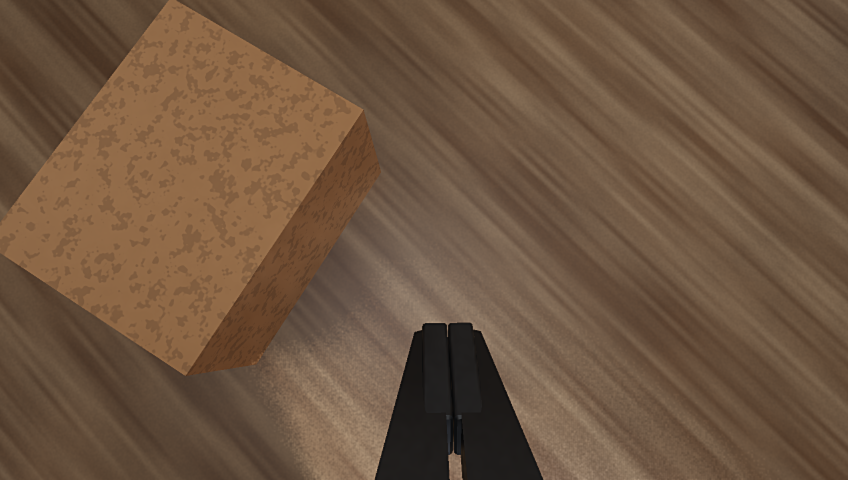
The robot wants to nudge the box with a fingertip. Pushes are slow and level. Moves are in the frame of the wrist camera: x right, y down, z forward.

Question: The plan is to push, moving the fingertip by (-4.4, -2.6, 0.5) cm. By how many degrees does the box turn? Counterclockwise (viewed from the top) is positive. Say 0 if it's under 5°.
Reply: 0

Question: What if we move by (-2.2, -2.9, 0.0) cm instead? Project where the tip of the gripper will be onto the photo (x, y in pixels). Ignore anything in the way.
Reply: (349, 209)

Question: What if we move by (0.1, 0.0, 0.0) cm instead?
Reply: (451, 338)
